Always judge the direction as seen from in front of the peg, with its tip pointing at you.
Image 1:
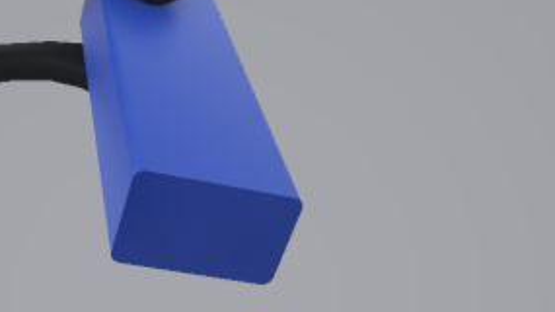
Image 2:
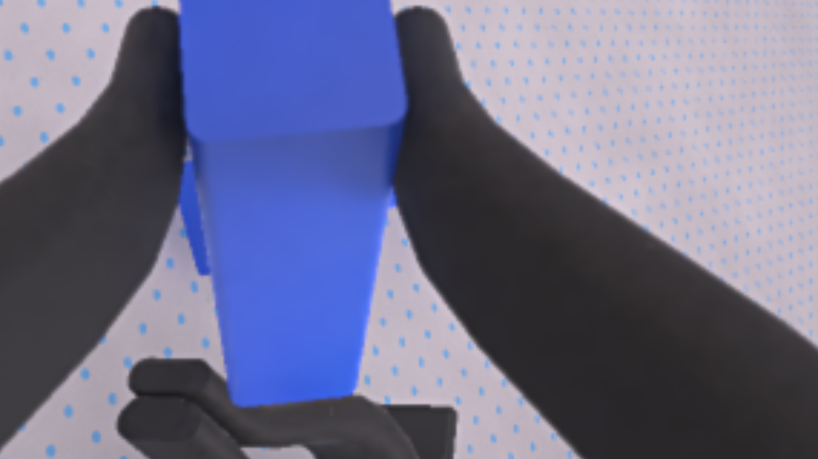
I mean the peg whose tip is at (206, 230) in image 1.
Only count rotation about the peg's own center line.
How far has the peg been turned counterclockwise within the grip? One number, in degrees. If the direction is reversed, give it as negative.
-6
